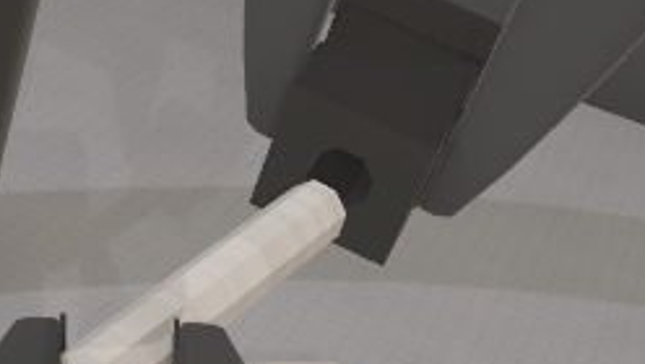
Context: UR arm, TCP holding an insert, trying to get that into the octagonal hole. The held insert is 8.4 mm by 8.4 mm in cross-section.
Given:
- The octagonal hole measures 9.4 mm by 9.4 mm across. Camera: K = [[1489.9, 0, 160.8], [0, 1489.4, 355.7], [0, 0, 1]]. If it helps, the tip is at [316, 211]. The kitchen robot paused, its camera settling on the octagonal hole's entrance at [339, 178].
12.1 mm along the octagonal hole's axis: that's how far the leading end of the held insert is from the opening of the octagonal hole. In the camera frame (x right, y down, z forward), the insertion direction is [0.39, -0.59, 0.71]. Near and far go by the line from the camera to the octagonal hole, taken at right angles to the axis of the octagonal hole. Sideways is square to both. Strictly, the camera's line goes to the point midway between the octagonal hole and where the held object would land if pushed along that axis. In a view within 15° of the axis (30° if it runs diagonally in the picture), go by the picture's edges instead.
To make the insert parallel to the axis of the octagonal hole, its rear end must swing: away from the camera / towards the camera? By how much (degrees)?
away, 5°
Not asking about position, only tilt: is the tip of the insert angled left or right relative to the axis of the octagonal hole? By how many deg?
right, 12°
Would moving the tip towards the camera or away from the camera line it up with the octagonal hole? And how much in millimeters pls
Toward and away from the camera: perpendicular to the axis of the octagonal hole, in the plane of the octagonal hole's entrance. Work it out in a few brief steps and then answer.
Tip at [316, 211], octagonal hole at [339, 178]
Gap along the axis ≈ 12.1 mm
Pushed straight in, it lands at [342, 167]
Its miss has a component of 11.1 px towards the camera
Scale that way ≈ 5.75 px/mm
Offset = 11.1 / 5.75 = 1.9 mm
Answer: away, 1.9 mm
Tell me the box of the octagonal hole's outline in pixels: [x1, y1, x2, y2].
[307, 148, 371, 207]
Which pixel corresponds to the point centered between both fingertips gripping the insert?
[119, 337]
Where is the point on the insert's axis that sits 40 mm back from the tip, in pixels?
[162, 328]
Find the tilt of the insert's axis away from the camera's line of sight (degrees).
34°
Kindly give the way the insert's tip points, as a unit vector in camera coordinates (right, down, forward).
[0.53, -0.42, 0.74]
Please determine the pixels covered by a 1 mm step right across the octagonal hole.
6.9
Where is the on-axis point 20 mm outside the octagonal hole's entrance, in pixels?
[293, 252]
